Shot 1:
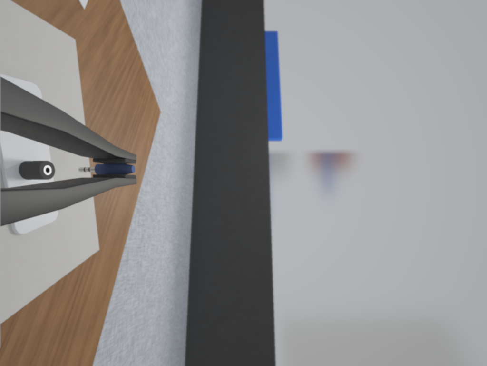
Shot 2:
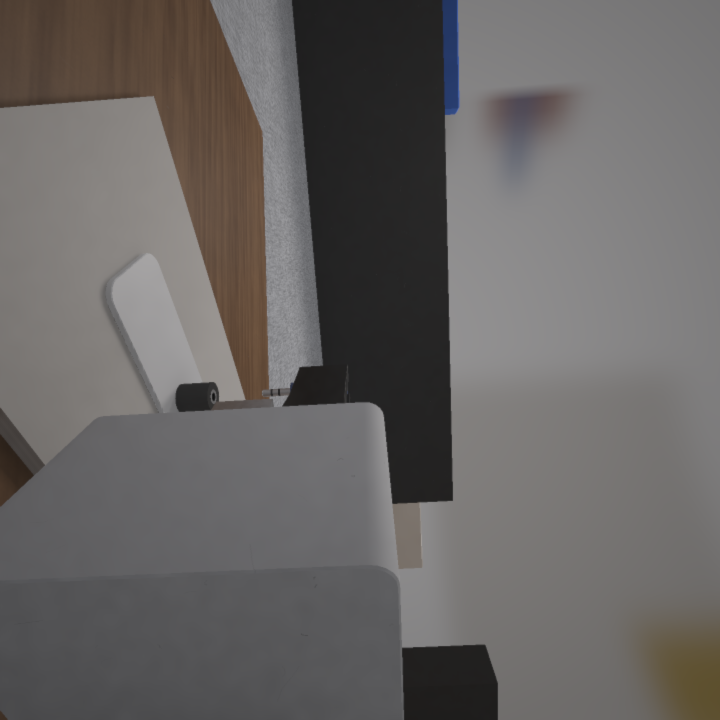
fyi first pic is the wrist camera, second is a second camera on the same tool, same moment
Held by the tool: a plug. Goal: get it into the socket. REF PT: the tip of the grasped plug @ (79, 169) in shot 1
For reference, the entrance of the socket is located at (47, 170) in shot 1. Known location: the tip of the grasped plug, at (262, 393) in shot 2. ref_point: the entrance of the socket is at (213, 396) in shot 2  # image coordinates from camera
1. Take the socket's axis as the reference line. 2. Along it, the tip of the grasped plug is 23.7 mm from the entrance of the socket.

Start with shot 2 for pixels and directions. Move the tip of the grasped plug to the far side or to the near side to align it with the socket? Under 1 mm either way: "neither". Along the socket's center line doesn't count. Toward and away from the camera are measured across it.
neither
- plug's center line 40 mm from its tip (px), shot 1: (133, 169)
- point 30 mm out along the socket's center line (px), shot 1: (87, 169)
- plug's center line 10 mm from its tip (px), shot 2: (283, 392)
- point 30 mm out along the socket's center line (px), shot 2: (275, 393)
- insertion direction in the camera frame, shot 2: [-1.00, 0.06, 0.03]
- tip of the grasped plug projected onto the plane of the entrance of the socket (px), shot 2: (213, 396)
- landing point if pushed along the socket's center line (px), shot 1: (47, 169)
